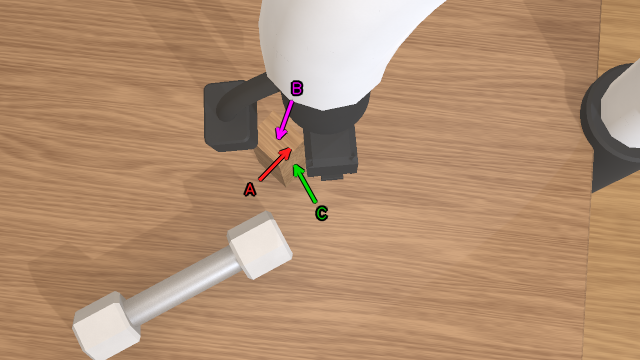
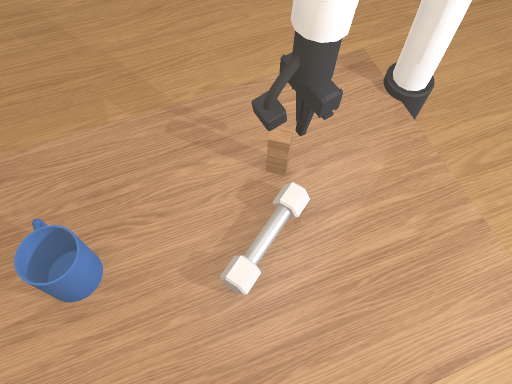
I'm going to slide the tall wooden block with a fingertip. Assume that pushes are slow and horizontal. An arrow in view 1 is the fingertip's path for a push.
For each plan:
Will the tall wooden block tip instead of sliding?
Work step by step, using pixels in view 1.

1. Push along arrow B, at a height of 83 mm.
Center of mass: (280, 151)
Path: (291, 101) to (278, 137)
The push is 83 mm up, and the edge of the base is 17 mm past the center of mass.
Tipping takes table friction over about 0.2, and most tables have more.
Answer: Yes.
